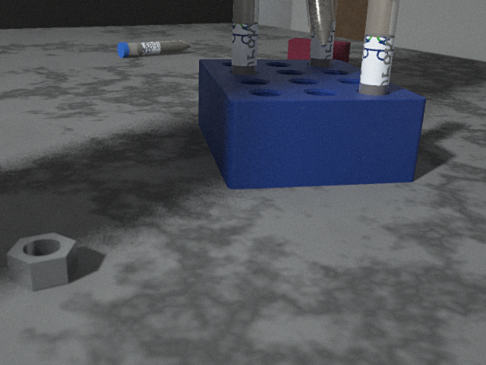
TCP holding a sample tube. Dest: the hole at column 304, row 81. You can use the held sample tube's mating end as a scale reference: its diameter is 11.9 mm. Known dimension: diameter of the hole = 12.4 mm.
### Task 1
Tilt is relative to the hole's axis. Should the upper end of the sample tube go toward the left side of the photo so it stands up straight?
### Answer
No
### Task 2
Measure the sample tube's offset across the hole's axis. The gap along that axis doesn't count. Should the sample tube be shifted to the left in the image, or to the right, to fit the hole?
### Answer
It should be shifted to the left.
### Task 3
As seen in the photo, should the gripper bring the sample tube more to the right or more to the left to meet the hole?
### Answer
It should bring it more to the left.
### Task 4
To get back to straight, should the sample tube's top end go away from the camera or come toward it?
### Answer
Toward
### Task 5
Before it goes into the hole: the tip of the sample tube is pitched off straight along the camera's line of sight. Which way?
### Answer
Toward the lens
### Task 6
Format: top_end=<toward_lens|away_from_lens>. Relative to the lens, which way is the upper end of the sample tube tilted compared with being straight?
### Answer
top_end=away_from_lens
